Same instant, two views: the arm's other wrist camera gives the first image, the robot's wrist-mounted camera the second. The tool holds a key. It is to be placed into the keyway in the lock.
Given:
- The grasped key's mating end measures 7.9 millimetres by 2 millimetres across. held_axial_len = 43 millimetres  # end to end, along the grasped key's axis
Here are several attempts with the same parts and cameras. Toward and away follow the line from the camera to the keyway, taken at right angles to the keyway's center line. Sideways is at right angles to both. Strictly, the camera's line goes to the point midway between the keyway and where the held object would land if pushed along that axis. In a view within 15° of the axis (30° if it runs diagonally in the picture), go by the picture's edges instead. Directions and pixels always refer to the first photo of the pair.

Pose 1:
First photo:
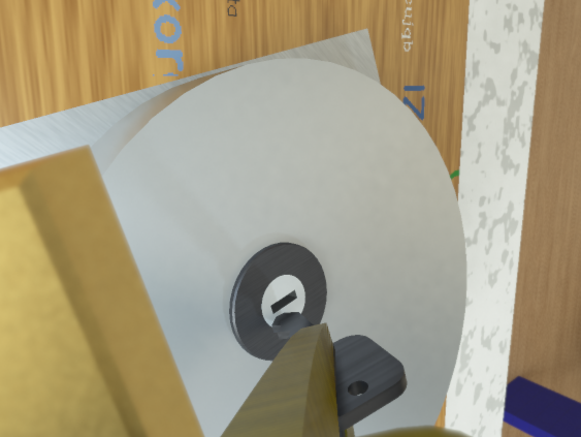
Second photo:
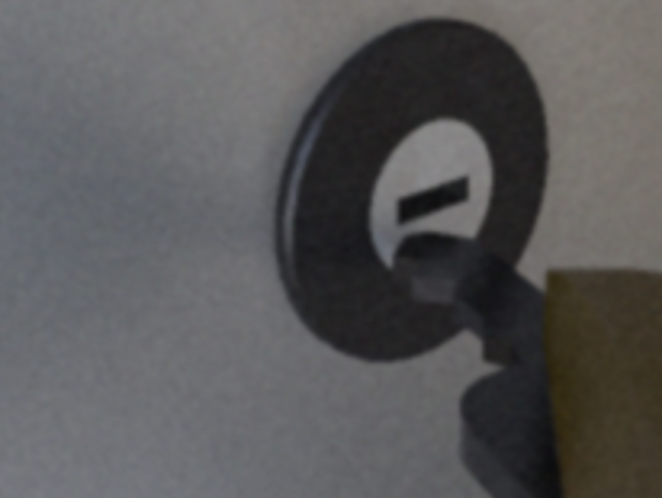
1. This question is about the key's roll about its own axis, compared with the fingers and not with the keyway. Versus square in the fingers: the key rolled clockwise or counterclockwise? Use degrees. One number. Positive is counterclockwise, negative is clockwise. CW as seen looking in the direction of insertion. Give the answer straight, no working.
-1
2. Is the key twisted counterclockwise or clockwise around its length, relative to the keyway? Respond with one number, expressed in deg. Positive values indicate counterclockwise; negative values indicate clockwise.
-1
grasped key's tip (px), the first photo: (281, 317)
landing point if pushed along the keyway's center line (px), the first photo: (280, 317)
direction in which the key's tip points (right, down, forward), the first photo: [-0.46, -0.14, 0.88]

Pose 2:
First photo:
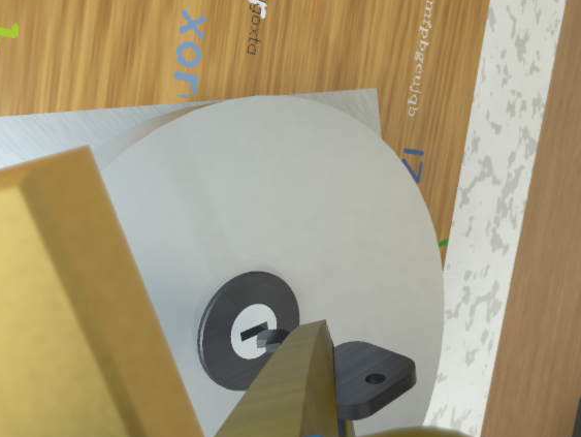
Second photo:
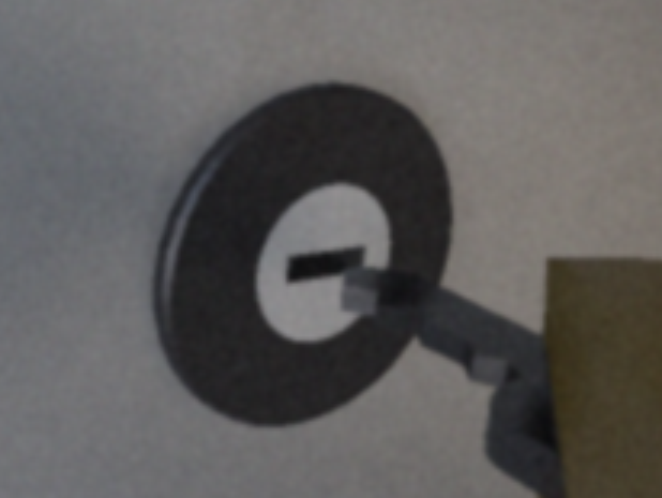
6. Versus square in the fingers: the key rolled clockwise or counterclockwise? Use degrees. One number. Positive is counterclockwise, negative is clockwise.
-11
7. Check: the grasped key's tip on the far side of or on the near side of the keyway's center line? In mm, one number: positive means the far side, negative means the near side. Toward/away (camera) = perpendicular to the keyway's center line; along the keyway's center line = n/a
0
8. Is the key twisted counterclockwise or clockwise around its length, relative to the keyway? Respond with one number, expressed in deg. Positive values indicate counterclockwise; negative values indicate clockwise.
0
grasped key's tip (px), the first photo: (262, 335)
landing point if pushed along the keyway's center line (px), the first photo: (253, 331)
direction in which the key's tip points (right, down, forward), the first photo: [-0.66, -0.03, 0.75]

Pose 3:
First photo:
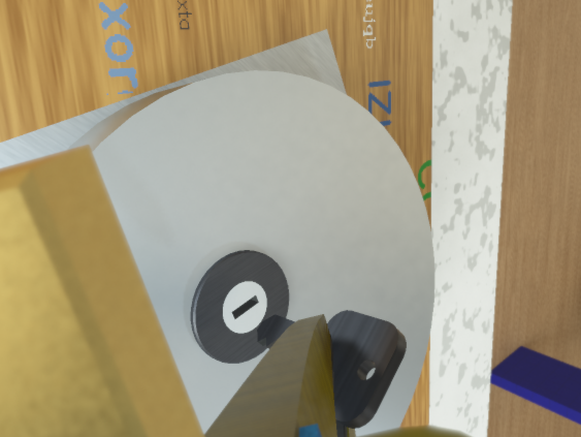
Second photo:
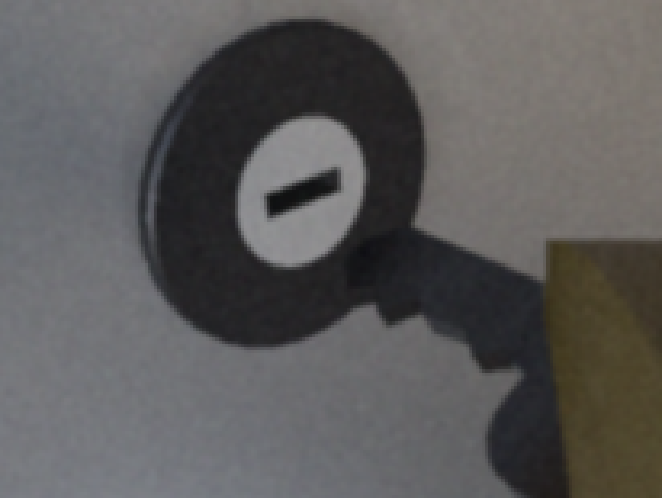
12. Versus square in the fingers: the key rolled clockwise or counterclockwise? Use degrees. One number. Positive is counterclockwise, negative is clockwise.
28
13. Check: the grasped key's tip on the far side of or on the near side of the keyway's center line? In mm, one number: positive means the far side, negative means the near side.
-1
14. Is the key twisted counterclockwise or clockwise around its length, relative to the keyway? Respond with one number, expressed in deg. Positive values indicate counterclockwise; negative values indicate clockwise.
25
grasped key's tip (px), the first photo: (262, 327)
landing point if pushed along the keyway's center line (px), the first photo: (238, 317)
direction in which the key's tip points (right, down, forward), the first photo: [-0.63, 0.00, 0.78]

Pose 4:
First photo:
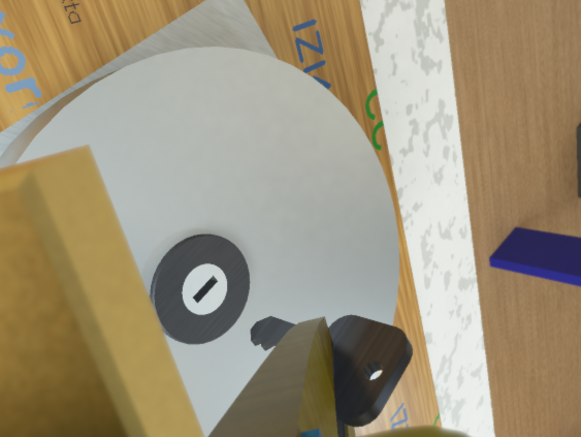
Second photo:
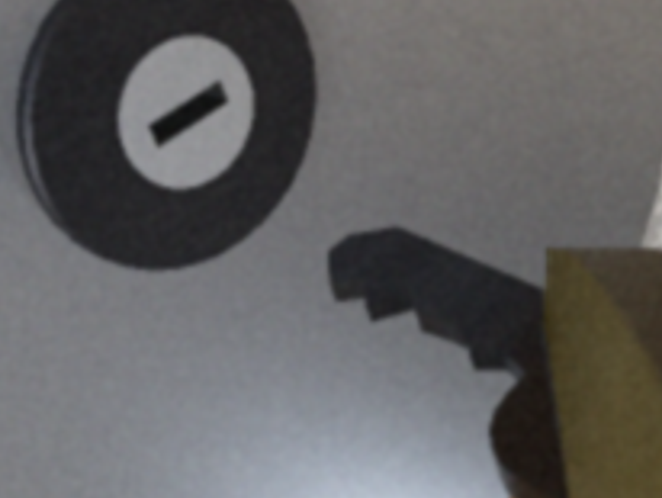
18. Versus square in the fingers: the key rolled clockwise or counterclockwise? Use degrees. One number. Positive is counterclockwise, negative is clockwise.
19
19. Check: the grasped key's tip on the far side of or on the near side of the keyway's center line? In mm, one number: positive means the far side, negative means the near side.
4
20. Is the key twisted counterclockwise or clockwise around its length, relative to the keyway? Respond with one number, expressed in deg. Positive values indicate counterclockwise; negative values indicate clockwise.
1
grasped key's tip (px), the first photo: (255, 328)
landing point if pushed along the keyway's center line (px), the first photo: (210, 312)
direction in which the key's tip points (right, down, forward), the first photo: [-0.70, -0.03, 0.71]
